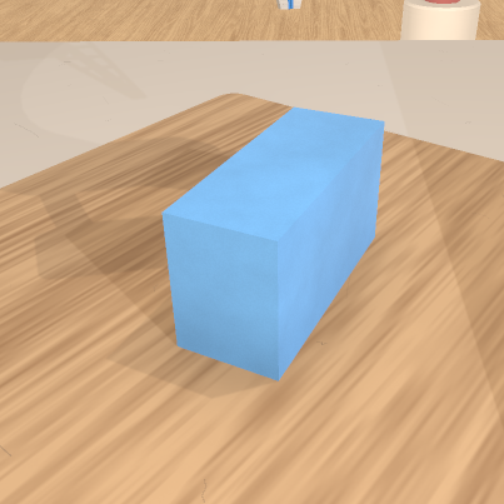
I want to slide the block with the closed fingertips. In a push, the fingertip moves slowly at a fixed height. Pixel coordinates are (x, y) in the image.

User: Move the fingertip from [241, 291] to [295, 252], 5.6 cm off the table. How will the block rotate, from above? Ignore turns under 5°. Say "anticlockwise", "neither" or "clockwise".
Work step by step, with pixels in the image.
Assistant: In the image, it goes mostly right.
The center of mass is at [287, 227]. Projected to the push's height, it's at [287, 188].
The push's line passes below the center of mass.
Pushing right, below the center of mass, turns it counterclockwise.
Answer: anticlockwise
